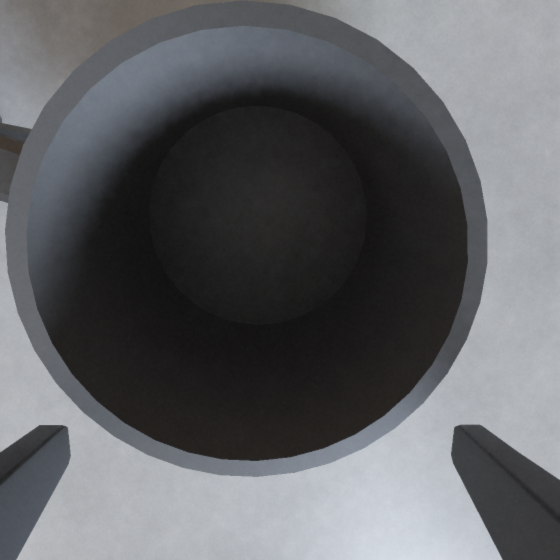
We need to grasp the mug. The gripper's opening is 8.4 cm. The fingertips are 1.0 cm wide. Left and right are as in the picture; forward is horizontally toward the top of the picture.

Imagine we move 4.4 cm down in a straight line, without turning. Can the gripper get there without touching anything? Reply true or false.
true
